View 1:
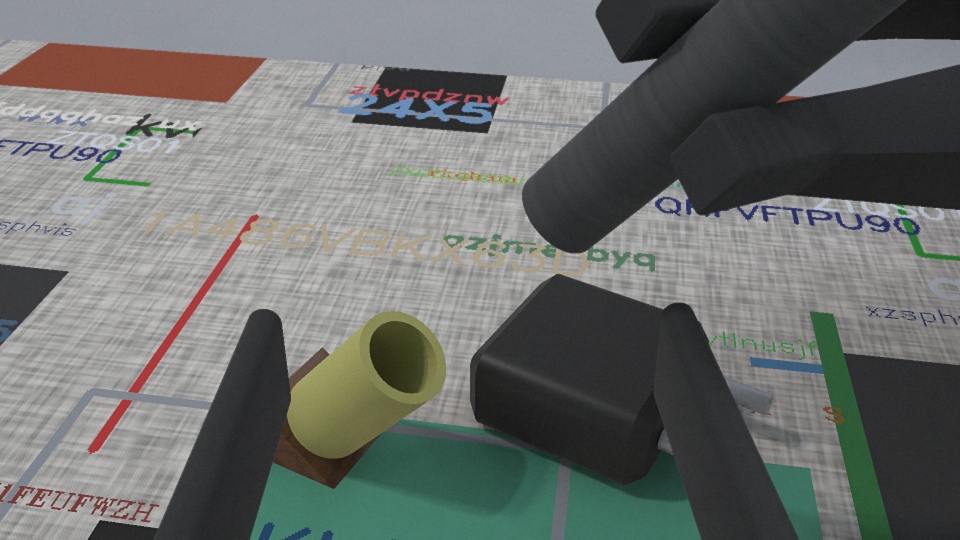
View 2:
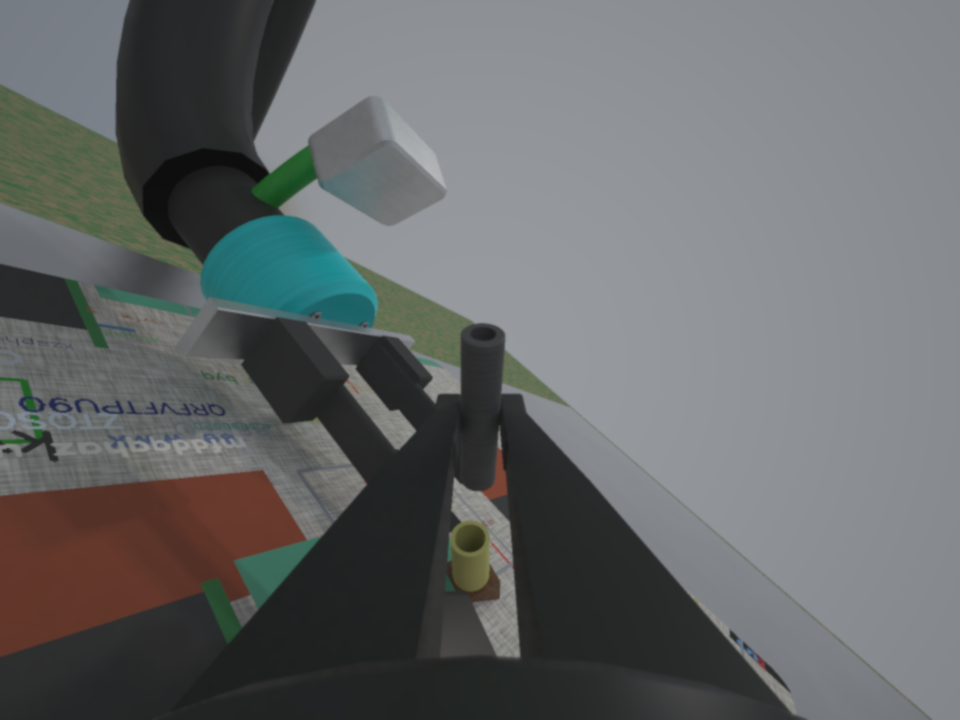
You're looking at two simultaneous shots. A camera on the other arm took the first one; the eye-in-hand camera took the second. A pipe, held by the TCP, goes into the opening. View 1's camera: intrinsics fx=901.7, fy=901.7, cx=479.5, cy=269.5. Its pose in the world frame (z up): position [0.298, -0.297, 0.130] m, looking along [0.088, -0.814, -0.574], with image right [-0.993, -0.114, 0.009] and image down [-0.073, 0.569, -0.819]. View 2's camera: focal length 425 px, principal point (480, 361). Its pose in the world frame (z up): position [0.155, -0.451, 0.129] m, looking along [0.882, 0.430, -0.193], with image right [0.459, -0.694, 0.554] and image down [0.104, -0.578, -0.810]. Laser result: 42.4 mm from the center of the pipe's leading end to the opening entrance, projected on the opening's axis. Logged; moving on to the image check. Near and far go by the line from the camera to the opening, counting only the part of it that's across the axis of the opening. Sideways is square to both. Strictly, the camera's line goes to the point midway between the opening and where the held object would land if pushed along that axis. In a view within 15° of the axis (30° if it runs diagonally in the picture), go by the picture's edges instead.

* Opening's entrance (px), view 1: (404, 356)
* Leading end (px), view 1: (559, 213)
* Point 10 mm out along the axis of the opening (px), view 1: (435, 332)
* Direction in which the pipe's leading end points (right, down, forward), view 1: [-0.56, 0.49, 0.67]
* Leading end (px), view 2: (477, 477)
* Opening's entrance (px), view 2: (470, 537)
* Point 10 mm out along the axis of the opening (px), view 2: (469, 524)
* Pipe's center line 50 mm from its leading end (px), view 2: (481, 369)
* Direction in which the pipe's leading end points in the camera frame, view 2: [-0.03, 0.82, 0.57]
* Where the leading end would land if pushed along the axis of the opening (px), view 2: (478, 542)
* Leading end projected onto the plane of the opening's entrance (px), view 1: (406, 336)

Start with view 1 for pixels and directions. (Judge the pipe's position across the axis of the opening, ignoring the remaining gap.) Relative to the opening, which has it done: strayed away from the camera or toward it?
away

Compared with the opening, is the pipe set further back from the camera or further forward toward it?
Further back

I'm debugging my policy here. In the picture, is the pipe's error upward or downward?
Upward

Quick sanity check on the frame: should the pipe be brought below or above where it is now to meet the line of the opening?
Below

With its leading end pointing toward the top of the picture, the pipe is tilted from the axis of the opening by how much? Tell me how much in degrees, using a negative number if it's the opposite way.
-1

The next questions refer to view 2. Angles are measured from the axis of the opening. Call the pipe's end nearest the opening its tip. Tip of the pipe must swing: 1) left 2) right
2

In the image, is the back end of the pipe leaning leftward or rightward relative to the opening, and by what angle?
Rightward, 2°
